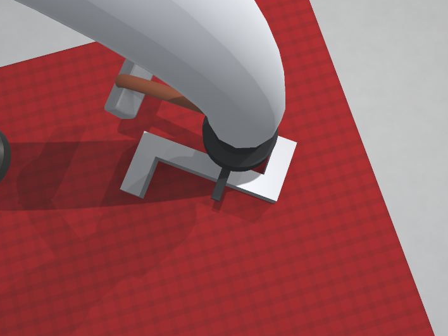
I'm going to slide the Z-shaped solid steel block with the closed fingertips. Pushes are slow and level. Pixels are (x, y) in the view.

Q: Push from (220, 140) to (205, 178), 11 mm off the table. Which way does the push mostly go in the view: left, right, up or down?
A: down

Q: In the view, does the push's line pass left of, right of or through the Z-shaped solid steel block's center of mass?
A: Through it

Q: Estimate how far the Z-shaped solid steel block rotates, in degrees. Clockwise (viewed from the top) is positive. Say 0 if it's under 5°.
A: 0
